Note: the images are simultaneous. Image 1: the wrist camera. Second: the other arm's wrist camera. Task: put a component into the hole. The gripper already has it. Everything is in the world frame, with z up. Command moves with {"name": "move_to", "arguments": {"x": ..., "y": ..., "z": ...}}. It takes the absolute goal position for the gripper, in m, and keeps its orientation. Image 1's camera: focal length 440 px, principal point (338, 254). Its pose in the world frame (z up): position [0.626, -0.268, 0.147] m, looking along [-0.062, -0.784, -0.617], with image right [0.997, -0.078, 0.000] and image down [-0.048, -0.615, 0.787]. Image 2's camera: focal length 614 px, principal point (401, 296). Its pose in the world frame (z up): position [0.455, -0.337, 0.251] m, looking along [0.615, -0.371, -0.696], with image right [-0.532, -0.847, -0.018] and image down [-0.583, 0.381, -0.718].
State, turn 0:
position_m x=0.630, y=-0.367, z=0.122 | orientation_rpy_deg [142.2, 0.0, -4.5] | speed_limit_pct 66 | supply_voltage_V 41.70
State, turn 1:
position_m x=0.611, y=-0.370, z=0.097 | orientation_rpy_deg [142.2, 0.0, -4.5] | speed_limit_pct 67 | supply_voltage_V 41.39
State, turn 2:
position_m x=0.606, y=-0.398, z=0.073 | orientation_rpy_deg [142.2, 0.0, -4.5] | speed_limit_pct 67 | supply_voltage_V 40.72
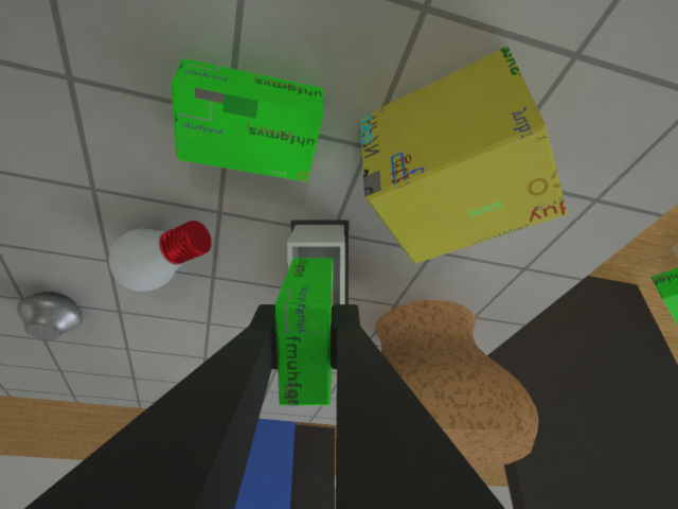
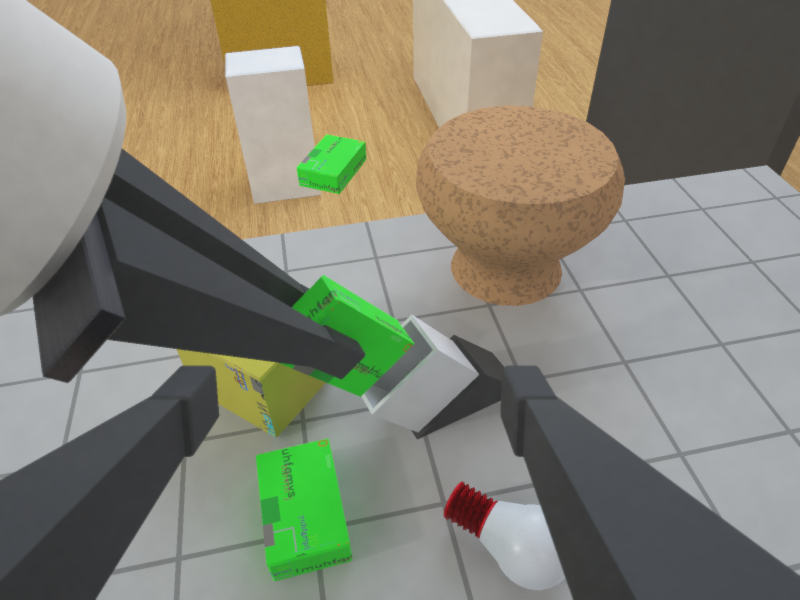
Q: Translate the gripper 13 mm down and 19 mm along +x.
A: {"name": "move_to", "arguments": {"x": 0.625, "y": -0.398, "z": 0.060}}
